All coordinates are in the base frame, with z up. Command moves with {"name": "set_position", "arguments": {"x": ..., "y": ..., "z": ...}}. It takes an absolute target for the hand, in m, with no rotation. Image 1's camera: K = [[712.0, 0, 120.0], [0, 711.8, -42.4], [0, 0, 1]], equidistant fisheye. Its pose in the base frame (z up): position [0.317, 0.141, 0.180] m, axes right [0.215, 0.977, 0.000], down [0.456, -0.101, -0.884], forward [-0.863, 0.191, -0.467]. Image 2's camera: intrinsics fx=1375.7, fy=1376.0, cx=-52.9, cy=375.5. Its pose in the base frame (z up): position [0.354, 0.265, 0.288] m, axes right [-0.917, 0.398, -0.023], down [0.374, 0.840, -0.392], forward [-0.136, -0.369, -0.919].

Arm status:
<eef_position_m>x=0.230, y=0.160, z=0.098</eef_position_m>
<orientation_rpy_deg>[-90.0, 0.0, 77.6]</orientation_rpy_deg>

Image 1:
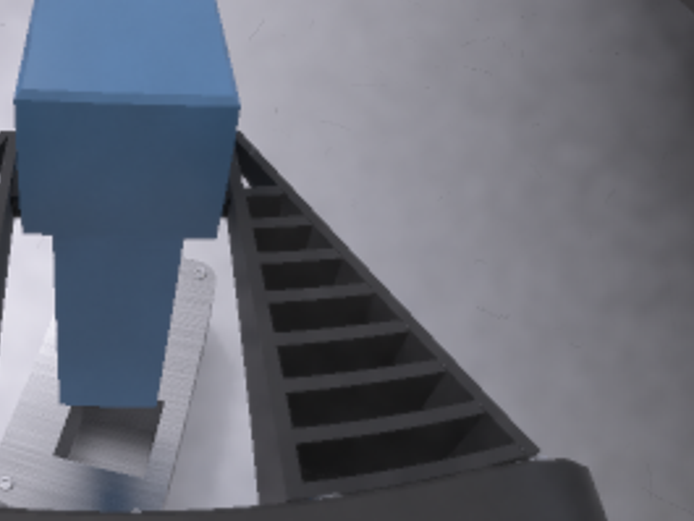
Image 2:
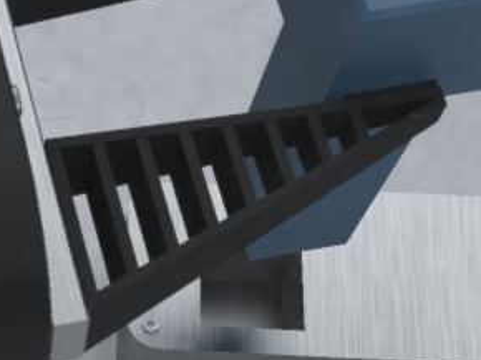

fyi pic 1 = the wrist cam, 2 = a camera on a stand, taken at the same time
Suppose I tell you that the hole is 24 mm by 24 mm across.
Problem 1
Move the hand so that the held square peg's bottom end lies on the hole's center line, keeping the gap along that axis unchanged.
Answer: {"name": "set_position", "arguments": {"x": 0.231, "y": 0.160, "z": 0.098}}
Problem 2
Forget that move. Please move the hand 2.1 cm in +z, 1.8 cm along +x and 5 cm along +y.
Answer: {"name": "set_position", "arguments": {"x": 0.248, "y": 0.210, "z": 0.119}}
